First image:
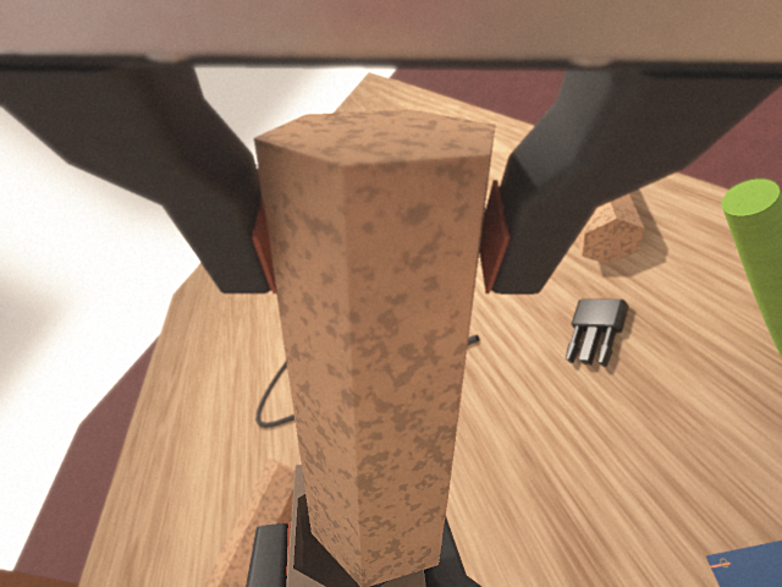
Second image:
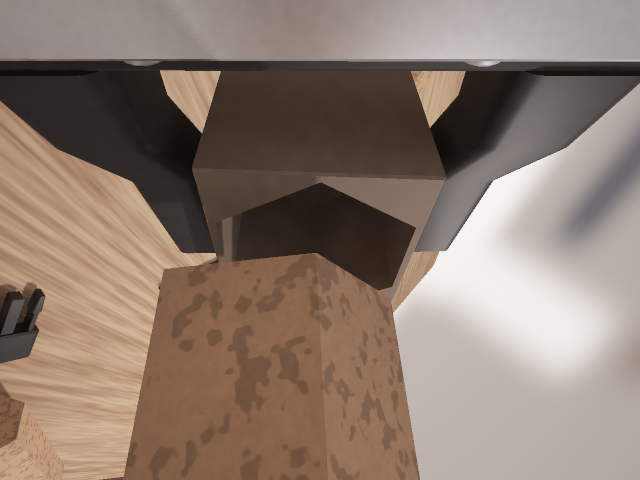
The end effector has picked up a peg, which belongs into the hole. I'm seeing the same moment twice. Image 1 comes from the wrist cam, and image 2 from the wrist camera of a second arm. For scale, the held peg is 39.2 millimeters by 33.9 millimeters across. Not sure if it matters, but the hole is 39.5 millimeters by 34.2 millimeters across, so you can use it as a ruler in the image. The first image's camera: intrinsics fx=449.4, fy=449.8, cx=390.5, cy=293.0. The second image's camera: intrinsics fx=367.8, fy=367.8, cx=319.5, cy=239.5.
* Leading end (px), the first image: [382, 513]
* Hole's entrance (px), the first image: [354, 526]
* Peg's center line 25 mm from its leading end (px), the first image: [382, 453]
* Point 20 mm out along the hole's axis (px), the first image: [355, 491]
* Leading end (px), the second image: [270, 309]
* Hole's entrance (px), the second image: [314, 258]
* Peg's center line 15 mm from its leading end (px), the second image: [268, 408]
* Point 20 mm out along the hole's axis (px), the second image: [315, 362]
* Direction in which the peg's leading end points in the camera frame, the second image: [-0.05, -0.85, 0.53]
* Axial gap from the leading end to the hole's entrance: 12.1 mm
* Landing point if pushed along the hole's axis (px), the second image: [275, 250]
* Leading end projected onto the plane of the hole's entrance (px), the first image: [380, 533]
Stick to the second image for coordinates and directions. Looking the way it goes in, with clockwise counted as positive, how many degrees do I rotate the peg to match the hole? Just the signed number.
-19
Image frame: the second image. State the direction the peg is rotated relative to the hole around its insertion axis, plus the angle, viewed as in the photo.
clockwise, 19°
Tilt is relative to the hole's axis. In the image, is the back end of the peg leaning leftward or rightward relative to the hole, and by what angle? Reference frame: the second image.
Rightward, 2°
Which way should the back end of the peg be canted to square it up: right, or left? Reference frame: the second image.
It should be canted left.
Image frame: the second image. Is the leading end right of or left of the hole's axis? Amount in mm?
7.5 mm left
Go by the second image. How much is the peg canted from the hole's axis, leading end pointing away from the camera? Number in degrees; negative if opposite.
-6
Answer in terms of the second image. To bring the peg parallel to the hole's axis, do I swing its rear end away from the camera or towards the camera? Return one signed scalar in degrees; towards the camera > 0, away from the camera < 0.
+6
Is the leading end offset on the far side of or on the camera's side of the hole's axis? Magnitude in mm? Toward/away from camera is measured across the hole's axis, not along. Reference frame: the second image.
2.4 mm to the camera's side
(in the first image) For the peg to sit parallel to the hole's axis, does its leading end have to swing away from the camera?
Yes
